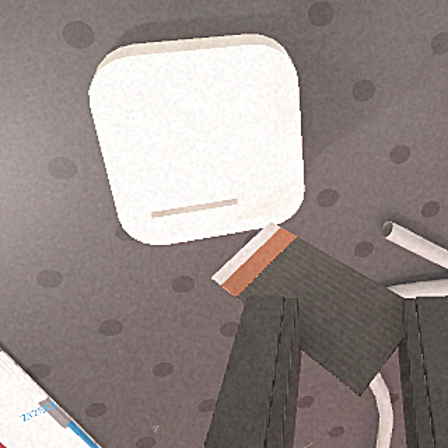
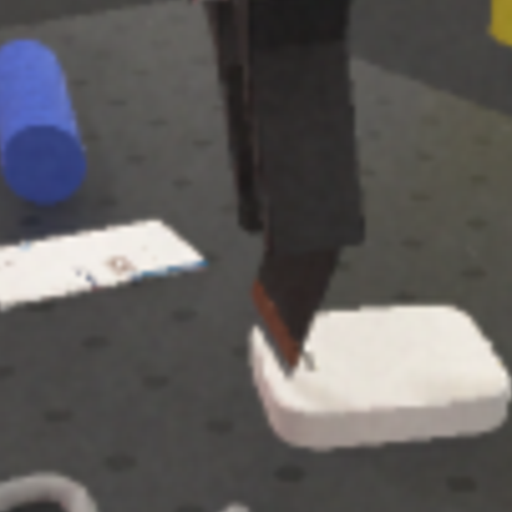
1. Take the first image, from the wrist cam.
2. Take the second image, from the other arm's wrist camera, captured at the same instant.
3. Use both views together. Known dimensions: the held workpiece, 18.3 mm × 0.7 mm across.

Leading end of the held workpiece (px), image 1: (242, 249)
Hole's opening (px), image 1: (195, 208)
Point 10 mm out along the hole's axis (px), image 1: (195, 236)
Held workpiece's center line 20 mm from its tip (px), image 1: (297, 285)
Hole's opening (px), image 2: (303, 349)
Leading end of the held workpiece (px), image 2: (268, 344)
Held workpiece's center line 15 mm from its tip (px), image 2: (284, 298)
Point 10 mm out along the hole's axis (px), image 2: (303, 304)
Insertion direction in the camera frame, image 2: [-0.04, 0.83, 0.56]
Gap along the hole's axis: 6.7 mm
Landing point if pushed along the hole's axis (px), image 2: (269, 374)
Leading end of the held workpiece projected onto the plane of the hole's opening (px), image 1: (240, 231)
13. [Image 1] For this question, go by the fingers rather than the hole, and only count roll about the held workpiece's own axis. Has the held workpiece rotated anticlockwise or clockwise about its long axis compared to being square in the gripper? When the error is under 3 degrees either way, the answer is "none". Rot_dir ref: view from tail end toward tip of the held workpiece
Anticlockwise
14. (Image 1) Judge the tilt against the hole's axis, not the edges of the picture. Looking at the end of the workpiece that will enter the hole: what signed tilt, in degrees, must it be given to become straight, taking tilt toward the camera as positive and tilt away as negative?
10°
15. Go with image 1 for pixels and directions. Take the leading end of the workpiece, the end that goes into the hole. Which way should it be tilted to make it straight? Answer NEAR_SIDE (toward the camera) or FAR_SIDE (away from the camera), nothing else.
NEAR_SIDE
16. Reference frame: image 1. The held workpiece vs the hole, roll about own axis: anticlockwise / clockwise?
Anticlockwise
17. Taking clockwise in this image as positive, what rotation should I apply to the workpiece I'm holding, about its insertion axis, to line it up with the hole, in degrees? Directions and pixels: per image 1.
+19°
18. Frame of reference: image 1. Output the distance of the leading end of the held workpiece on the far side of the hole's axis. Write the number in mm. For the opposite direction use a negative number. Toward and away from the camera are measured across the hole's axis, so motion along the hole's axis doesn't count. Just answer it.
8.1
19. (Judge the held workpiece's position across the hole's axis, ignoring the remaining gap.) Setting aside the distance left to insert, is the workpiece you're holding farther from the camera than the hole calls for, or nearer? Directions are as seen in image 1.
Farther
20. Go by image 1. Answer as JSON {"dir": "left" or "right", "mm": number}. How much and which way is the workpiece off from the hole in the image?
{"dir": "right", "mm": 10.1}
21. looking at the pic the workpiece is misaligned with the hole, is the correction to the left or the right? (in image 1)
to the left
